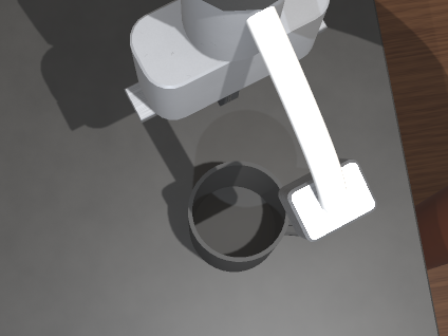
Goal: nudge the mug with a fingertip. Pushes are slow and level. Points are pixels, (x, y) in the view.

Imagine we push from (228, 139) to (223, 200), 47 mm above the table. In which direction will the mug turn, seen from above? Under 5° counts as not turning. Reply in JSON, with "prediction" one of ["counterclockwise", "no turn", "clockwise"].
{"prediction": "counterclockwise"}
